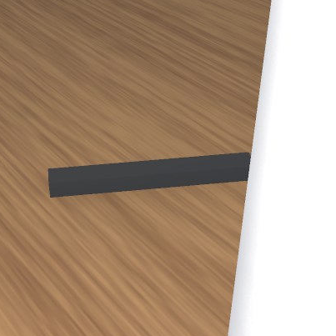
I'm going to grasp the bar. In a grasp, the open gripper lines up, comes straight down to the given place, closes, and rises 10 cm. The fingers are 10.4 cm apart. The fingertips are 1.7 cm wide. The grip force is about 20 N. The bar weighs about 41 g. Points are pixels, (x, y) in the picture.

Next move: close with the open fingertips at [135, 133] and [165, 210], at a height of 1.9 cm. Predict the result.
The fingers miss it, and close on air.
